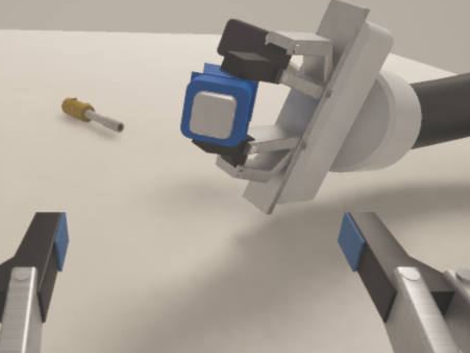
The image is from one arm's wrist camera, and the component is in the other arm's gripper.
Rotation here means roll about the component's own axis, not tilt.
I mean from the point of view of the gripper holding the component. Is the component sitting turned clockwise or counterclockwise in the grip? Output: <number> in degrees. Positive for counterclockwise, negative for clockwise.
-11
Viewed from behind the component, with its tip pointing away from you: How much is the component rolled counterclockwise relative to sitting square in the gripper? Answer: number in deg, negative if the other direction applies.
-11
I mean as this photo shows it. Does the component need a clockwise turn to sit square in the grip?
yes
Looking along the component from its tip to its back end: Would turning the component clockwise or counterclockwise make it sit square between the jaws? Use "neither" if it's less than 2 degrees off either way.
clockwise
